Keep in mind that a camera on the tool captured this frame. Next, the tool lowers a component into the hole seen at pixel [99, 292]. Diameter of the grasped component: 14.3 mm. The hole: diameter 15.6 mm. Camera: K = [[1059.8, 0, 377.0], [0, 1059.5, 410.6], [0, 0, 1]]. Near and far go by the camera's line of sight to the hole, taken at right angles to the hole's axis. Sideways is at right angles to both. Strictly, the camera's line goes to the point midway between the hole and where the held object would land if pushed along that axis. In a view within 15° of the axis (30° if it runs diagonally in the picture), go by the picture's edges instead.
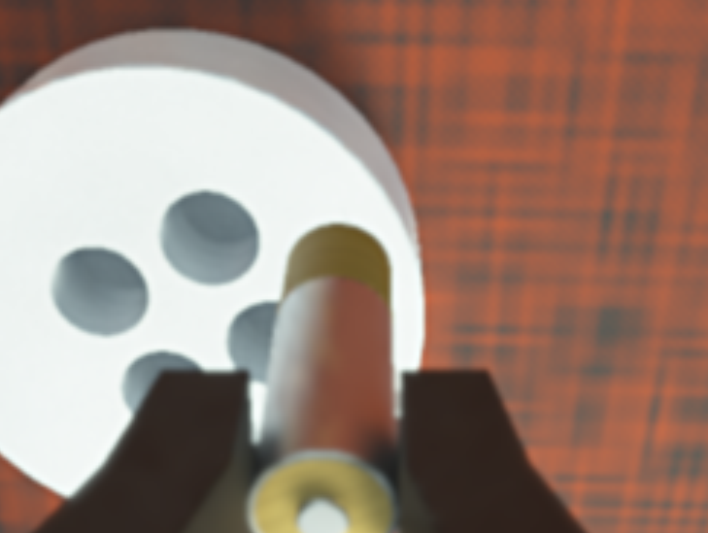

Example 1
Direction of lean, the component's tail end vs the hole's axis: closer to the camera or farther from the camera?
farther
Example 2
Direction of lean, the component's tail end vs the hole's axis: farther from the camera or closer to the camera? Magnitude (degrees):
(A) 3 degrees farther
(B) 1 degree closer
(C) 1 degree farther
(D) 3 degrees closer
A
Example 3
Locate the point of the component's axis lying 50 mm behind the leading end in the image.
(323, 514)
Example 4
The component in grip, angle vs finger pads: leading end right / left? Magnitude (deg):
0 degrees
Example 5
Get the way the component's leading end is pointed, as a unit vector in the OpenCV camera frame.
[0.00, -0.57, 0.82]
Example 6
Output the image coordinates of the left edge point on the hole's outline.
(50, 275)
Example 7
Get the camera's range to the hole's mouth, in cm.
17.2 cm
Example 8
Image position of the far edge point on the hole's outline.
(88, 334)
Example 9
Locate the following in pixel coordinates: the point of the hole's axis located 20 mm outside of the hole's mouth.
(67, 352)
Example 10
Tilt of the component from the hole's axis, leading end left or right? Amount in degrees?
left, 1 degree
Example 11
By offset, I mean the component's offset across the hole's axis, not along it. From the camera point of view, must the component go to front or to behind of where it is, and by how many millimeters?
To behind, 25.9 mm
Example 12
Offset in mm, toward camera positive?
25.9 mm
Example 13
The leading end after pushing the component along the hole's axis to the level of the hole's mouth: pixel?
(343, 213)
